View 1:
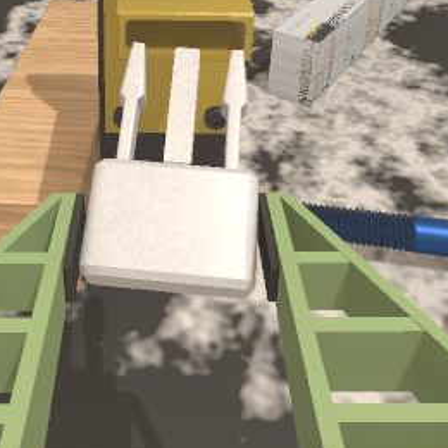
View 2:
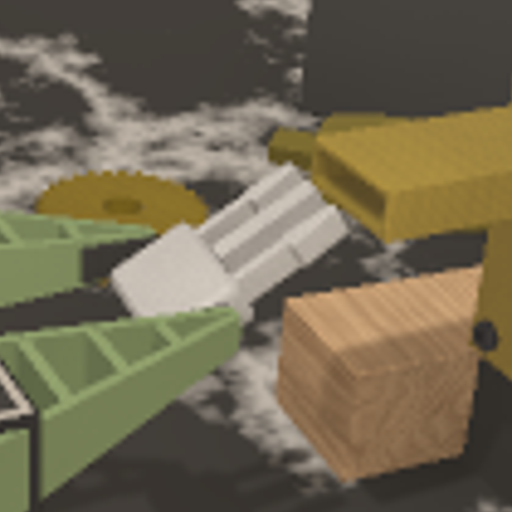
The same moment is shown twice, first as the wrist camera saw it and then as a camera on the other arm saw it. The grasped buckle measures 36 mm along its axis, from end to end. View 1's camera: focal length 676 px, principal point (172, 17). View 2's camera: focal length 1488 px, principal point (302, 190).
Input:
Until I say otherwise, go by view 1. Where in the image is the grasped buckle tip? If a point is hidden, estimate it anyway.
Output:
(188, 55)
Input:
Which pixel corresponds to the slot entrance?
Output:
(184, 37)
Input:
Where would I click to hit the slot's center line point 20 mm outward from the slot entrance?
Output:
(191, 97)
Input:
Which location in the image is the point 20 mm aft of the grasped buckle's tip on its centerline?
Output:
(177, 171)
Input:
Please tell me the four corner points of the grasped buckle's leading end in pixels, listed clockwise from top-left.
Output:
(132, 42), (244, 50), (241, 67), (135, 59)
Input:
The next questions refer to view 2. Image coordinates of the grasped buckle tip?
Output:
(319, 196)
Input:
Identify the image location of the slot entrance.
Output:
(348, 188)
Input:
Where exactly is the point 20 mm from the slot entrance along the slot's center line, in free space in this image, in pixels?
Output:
(245, 207)
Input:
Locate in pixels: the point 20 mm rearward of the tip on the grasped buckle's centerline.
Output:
(221, 265)
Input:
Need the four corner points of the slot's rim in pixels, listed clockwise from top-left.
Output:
(317, 146), (386, 197), (381, 233), (313, 180)
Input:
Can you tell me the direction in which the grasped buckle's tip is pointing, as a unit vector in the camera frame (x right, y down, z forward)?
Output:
[0.81, -0.57, 0.11]
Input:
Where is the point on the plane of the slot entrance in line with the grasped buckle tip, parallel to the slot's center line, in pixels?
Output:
(349, 190)
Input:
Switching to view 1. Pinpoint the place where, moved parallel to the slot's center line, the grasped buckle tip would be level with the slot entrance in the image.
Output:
(186, 39)
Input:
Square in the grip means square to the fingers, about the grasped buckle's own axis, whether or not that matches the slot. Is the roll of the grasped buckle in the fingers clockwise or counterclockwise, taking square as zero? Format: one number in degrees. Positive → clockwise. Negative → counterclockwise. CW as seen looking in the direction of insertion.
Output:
-1.2
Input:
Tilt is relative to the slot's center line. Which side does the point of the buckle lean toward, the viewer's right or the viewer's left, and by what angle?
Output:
The viewer's right, 10.2°
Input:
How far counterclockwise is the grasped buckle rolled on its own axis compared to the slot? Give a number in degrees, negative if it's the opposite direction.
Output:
1.8
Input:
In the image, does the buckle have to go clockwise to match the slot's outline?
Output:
Yes.
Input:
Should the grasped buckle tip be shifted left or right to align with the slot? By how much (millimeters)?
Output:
0.2 mm left
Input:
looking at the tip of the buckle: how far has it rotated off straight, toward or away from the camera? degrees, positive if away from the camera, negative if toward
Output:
-32.7°
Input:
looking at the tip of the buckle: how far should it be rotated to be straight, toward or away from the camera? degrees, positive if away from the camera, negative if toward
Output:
+32.7°
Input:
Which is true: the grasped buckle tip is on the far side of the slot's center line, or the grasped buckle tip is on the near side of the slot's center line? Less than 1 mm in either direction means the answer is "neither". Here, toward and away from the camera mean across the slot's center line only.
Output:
neither
